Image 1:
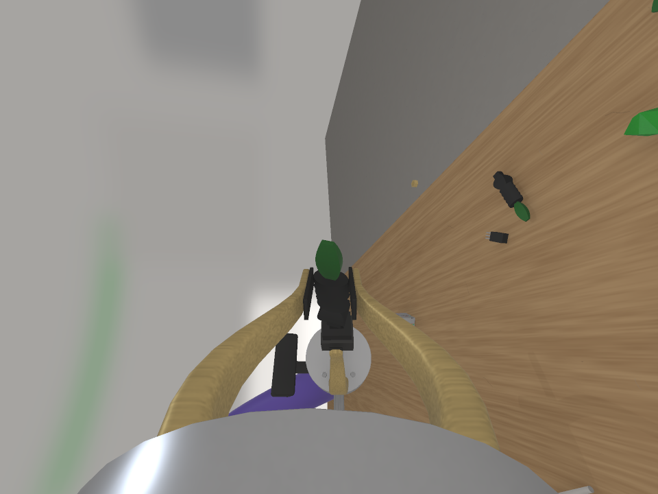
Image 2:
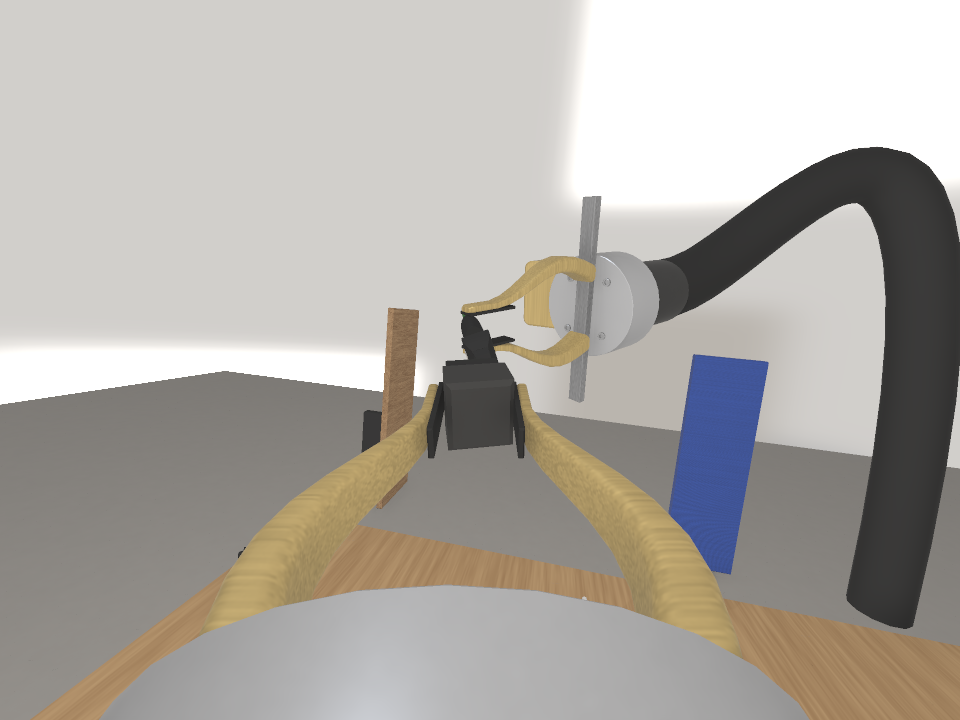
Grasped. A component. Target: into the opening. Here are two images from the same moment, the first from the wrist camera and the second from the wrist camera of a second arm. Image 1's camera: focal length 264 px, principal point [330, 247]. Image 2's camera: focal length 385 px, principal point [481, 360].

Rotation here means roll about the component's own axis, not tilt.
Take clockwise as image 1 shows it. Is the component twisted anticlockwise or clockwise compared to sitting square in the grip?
clockwise
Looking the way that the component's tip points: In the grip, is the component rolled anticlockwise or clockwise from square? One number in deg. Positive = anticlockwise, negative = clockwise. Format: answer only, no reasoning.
-16
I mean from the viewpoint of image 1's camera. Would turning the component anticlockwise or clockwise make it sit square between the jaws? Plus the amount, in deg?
anticlockwise, 16°
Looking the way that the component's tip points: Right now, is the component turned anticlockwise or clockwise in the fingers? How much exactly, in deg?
clockwise, 16°
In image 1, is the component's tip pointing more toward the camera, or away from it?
away
